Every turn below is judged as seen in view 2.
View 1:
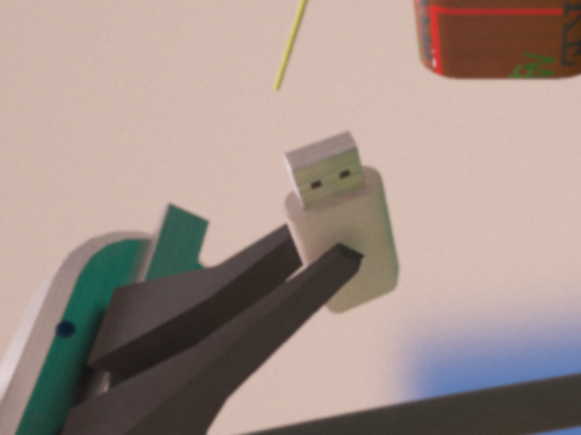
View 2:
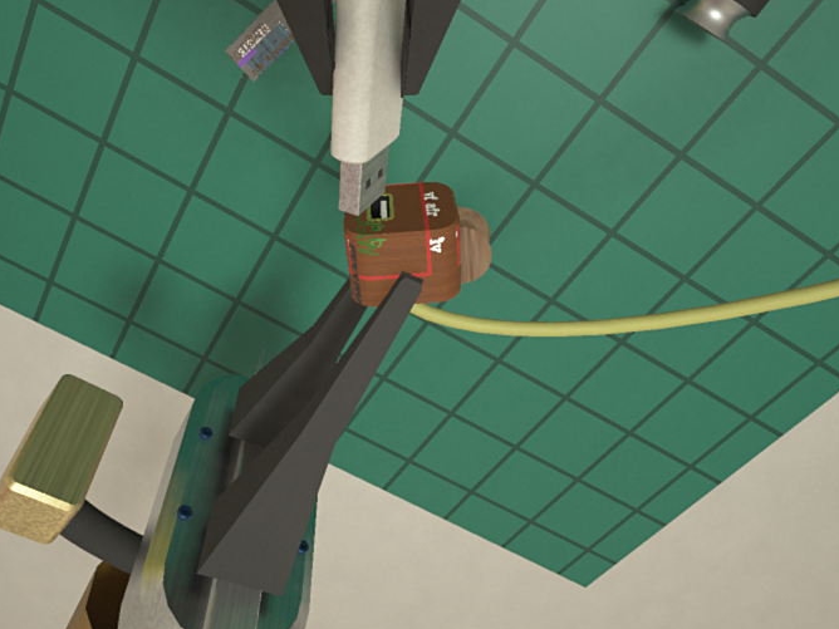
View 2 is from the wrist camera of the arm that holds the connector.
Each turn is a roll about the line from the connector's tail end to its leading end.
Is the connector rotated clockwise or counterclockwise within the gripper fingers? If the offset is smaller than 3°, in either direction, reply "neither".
Clockwise

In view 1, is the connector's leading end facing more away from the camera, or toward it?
Toward

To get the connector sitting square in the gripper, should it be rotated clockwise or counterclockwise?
Counterclockwise
